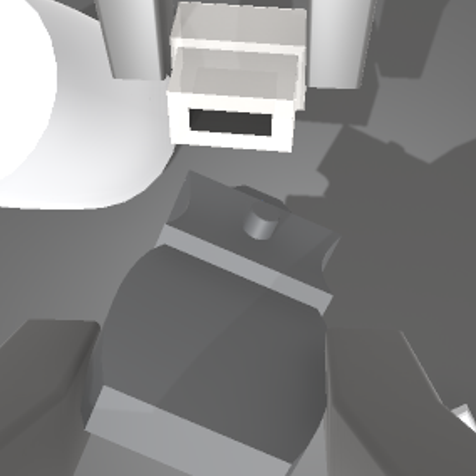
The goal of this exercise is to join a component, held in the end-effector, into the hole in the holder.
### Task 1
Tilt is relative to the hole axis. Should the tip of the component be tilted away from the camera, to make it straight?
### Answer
No

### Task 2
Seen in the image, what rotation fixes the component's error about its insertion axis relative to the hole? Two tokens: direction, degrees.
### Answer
anticlockwise 18.9

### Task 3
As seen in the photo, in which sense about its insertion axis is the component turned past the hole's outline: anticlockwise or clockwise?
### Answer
clockwise

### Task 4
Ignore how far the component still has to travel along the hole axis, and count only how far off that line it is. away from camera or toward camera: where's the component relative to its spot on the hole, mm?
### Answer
toward camera, 3 mm

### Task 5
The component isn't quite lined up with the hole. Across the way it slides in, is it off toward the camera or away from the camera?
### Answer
toward

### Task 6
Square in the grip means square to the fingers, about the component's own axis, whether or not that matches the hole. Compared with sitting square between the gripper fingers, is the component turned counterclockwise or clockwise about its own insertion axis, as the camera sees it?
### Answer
Clockwise

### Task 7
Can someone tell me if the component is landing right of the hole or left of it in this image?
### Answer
It's landing right of it.

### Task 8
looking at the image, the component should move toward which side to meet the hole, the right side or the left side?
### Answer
the left side

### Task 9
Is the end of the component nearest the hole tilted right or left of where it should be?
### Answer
right

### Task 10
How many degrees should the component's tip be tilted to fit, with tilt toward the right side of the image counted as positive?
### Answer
-5.6°
